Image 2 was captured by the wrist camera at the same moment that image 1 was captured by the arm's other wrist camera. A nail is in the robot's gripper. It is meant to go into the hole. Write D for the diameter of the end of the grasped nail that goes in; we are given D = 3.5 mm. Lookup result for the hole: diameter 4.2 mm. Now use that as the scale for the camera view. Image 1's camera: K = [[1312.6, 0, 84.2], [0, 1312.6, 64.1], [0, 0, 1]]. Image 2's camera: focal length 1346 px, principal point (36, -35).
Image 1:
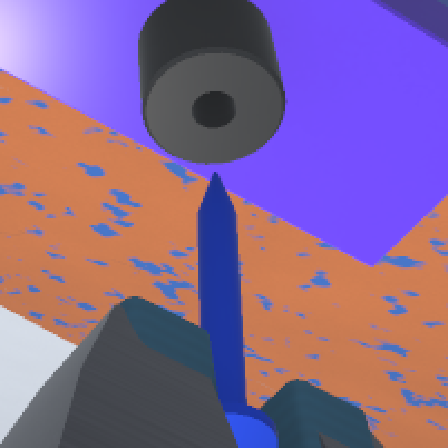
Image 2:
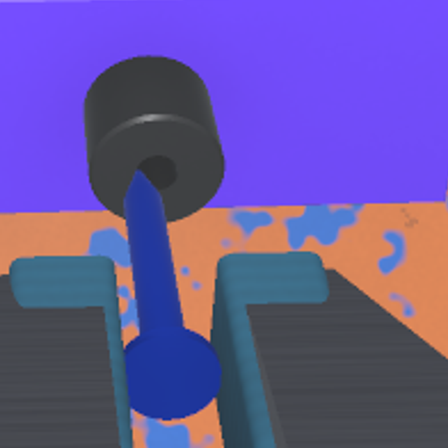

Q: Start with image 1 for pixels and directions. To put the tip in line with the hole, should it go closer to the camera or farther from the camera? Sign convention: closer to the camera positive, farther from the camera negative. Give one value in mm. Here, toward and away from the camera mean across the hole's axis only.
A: 4.1
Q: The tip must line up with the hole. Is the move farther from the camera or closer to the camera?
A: Closer
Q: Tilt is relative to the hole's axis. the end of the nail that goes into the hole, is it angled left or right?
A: right
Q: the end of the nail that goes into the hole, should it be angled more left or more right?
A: left
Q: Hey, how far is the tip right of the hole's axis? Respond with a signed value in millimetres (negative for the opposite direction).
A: -0.7
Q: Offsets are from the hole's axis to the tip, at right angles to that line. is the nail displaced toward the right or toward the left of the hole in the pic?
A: toward the left
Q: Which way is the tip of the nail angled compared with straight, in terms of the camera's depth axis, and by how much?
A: Toward the camera, 5°
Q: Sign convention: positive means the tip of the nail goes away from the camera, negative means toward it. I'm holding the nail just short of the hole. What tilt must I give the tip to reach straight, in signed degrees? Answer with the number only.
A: 5
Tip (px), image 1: (215, 174)
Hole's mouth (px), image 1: (214, 109)
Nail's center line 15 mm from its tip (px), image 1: (220, 299)
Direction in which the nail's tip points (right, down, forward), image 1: [0.05, -0.63, 0.78]
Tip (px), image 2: (138, 172)
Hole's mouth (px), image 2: (157, 173)
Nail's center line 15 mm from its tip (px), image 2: (152, 266)
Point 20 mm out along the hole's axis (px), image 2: (180, 318)
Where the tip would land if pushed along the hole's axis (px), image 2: (134, 144)
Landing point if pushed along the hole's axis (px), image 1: (211, 145)
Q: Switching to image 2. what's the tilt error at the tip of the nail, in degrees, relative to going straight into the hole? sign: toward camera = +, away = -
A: -6°
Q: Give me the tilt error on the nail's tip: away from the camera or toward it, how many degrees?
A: Away from the camera, 6°
